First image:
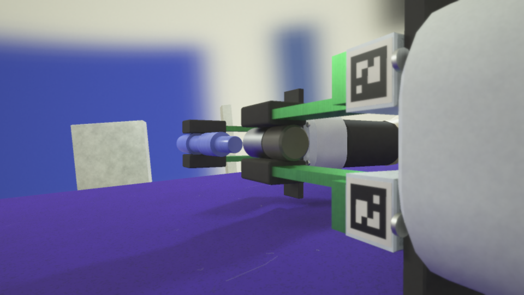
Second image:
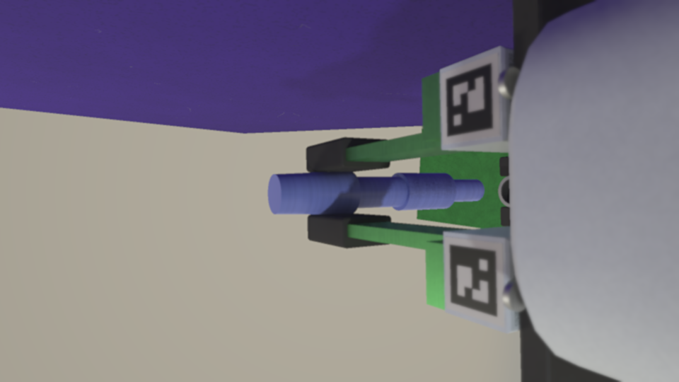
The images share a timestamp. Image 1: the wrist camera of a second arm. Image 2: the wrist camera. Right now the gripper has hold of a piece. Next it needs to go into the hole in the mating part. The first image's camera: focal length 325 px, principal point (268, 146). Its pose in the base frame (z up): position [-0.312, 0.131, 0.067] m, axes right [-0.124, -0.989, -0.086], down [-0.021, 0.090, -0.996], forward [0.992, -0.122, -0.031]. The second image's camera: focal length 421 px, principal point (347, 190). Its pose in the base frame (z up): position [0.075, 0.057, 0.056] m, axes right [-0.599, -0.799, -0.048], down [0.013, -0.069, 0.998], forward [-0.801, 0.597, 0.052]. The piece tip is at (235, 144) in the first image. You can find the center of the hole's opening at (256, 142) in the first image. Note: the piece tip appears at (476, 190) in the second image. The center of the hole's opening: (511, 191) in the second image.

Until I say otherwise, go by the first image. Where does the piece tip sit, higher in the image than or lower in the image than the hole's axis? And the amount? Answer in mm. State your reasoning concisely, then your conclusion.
Tip at (235, 144), hole at (256, 142)
Gap along the axis ≈ 21.7 mm
Pushed straight in, it lands at (251, 144)
Its miss has a component of 1.9 px down in the image
Scale that way ≈ 1.89 px/mm
Offset = 1.9 / 1.89 = 1.0 mm
Answer: Lower, 1.0 mm
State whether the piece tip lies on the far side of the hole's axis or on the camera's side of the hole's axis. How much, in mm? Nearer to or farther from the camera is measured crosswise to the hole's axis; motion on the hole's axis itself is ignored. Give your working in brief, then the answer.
Tip at (235, 144), hole at (256, 142)
Gap along the axis ≈ 21.7 mm
Pushed straight in, it lands at (251, 144)
Its miss has a component of 5.0 px towards the camera
Scale that way ≈ 1.7 px/mm
Offset = 5.0 / 1.7 = 2.9 mm
Answer: Camera's side, 2.9 mm
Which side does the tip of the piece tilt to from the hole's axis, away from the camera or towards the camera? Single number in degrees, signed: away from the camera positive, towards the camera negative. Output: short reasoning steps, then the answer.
Tip at (235, 144)
50 mm back along its center line: (205, 144)
If it were straight, that would be at (208, 144)
The difference has a component of 3.3 px towards the camera
At about 1.35 px/mm, that's 3.3 / 1.35 = 2.4 mm
Its tail end leans asin(2.4 / 50) = 3° that way, so its tip points away from the camera
Answer: 3
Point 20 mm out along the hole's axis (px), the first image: (241, 142)
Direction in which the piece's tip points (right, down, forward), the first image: [0.52, 0.01, -0.86]
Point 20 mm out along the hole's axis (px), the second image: (484, 192)
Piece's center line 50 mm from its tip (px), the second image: (388, 191)
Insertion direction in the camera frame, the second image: [0.85, -0.01, 0.53]
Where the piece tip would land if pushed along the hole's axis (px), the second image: (506, 189)
